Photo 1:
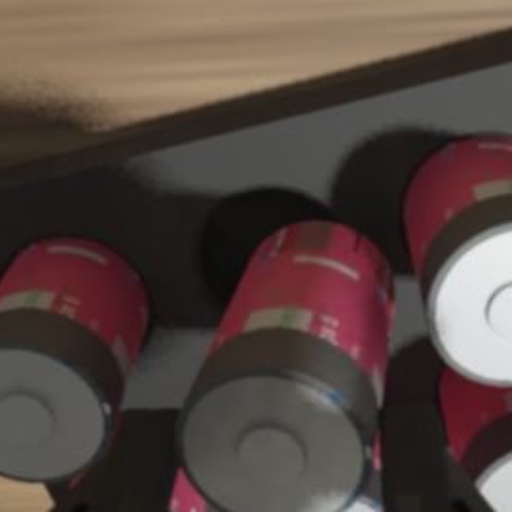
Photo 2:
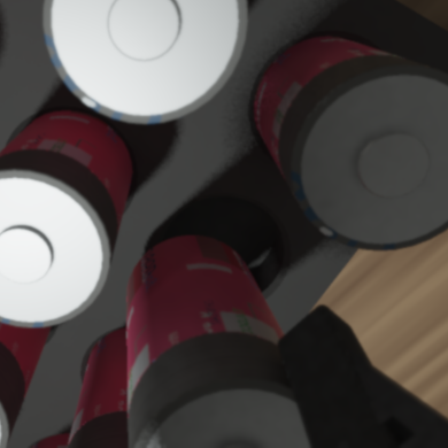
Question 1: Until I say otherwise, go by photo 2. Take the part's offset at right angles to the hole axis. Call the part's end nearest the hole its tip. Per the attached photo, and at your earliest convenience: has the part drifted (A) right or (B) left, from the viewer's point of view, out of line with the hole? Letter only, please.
B
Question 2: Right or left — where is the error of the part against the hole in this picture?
Left
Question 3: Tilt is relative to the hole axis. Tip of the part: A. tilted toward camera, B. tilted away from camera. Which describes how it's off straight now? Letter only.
B
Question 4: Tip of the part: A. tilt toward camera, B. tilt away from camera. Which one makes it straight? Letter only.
A
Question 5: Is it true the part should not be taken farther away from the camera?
Yes
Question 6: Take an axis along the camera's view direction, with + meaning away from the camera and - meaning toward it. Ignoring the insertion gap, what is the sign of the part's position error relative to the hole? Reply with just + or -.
+
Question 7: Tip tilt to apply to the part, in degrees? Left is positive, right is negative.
-6°
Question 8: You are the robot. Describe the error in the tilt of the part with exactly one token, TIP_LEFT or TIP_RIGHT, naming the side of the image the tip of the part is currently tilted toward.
TIP_LEFT
